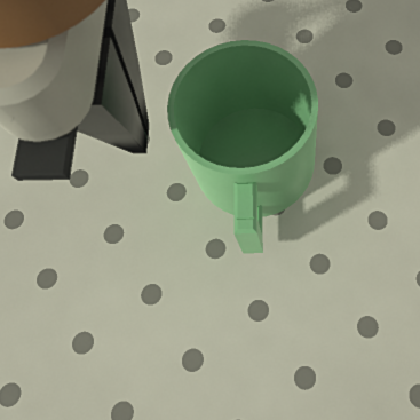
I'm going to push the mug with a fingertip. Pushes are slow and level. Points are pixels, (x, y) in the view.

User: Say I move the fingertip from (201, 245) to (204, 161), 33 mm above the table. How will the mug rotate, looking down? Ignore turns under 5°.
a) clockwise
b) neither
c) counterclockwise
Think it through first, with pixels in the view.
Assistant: In the view, it goes mostly up.
The center of mass is at (250, 148).
The push's line passes left of the center of mass.
Pushing up, left of the center of mass, turns it clockwise.
Answer: a
